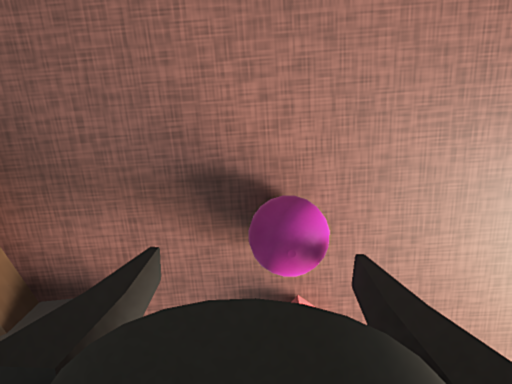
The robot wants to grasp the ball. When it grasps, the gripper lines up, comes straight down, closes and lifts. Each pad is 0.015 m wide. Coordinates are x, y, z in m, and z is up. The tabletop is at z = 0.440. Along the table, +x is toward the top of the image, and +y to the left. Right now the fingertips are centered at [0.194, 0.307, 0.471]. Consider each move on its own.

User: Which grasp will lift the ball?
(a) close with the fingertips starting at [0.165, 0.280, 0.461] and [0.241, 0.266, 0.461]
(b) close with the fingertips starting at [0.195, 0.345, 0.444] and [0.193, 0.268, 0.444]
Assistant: (b)
